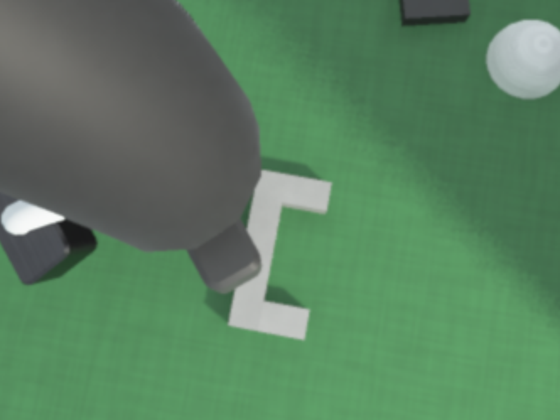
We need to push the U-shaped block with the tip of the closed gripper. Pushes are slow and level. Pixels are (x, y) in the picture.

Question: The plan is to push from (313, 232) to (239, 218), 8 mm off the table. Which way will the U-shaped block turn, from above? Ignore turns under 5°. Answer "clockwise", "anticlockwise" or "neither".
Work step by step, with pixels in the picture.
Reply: In the picture, it goes mostly left.
The center of mass is at (271, 251).
The push's line passes above the center of mass.
Pushing left, above the center of mass, turns it counterclockwise.
Answer: anticlockwise
